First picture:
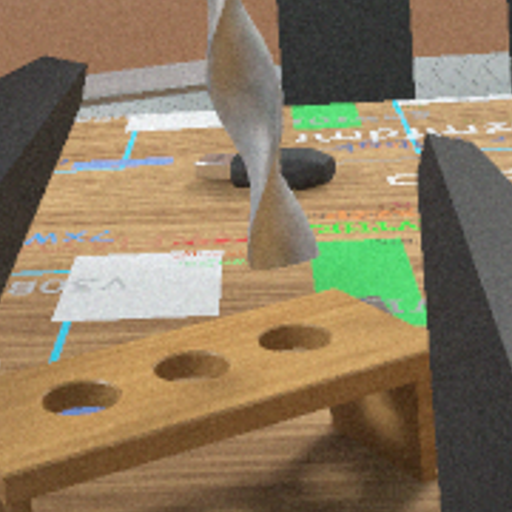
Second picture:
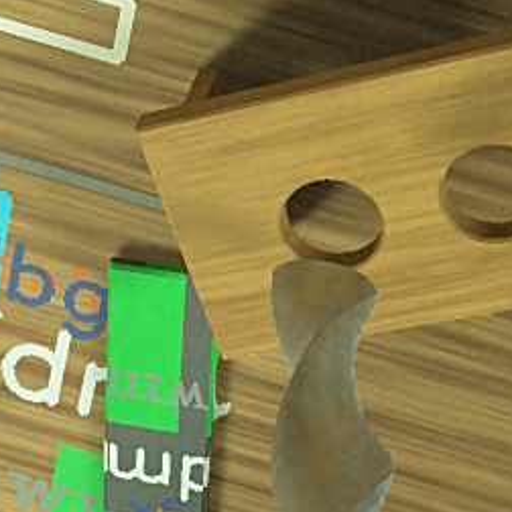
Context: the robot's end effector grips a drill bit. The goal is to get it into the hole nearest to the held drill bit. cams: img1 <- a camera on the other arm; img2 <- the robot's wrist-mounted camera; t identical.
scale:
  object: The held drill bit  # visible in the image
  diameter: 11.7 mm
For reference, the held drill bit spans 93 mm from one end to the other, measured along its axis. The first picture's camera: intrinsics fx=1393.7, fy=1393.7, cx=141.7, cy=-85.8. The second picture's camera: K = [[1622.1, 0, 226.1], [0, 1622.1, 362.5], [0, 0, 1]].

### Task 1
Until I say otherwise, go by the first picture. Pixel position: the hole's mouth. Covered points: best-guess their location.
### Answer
(294, 337)
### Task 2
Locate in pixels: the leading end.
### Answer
(284, 261)
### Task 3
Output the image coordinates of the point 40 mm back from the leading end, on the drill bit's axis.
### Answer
(229, 23)
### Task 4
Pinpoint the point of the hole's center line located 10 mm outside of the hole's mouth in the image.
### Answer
(290, 277)
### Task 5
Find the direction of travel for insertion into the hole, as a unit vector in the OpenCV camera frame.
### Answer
[0.07, 0.99, 0.07]
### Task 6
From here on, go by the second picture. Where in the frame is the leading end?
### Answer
(324, 281)
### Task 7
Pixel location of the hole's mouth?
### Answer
(331, 226)
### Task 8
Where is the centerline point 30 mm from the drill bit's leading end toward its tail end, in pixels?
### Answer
(332, 456)
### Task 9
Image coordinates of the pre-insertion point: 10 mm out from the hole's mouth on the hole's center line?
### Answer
(319, 271)
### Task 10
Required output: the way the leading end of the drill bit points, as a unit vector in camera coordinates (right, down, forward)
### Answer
[0.02, -0.59, 0.81]
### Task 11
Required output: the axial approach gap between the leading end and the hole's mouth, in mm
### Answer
13.0 mm
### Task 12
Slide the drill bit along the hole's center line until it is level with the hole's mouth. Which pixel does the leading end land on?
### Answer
(339, 223)
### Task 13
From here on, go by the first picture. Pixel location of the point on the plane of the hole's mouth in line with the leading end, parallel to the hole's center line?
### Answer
(290, 339)
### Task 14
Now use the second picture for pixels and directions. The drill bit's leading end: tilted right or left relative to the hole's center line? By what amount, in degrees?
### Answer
Left, 9.3°
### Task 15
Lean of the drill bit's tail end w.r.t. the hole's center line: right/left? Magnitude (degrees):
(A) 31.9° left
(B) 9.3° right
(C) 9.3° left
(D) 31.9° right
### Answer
B
